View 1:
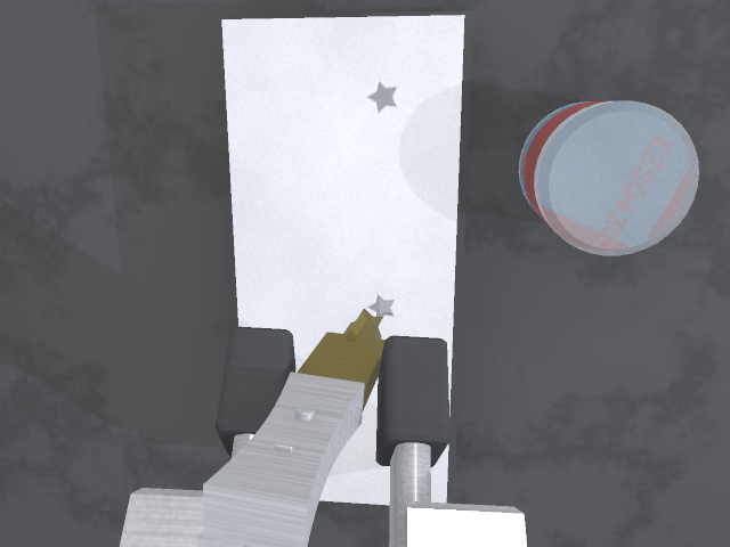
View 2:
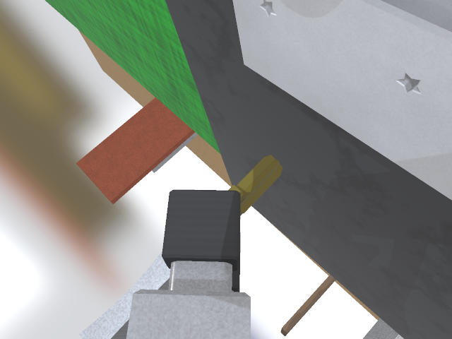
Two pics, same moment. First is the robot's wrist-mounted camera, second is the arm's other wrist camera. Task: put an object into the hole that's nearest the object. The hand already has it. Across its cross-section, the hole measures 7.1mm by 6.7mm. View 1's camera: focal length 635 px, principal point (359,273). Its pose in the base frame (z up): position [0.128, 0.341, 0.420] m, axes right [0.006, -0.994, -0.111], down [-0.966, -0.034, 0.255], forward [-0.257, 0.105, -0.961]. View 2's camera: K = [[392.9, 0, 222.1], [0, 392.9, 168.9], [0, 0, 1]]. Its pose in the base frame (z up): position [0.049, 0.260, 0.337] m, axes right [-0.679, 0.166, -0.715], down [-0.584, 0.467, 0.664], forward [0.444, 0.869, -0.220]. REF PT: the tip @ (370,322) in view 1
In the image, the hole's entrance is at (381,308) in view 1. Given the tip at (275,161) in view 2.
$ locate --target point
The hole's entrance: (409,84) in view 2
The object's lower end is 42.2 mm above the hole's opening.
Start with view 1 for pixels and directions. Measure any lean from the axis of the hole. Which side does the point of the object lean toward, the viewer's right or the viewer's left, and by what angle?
The viewer's right, 5°
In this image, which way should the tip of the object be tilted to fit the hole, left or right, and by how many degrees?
Left, 5 degrees
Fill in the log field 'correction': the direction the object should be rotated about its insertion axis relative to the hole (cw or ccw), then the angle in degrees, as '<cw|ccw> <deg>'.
ccw 4
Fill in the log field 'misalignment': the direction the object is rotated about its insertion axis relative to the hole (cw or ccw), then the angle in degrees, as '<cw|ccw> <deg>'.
cw 4
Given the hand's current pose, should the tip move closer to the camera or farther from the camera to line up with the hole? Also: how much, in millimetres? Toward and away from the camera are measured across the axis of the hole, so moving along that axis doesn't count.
Farther, 10.7 mm
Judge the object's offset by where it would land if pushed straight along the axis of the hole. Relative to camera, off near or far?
Near
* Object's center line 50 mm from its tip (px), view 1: (292,454)
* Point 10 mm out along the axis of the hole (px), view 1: (378,320)
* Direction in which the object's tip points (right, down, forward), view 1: [0.20, -0.25, 0.95]
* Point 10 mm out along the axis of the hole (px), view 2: (386,107)
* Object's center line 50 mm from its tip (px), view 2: (137,303)
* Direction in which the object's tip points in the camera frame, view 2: [0.70, -0.70, 0.14]
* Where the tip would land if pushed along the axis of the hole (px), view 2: (376,64)
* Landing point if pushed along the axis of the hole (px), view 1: (385,268)
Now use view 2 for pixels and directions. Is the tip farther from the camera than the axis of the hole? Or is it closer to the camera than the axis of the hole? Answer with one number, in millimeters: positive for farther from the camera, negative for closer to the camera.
+2.8
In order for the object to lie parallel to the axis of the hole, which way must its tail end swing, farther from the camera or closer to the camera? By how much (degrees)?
Closer, 5 degrees
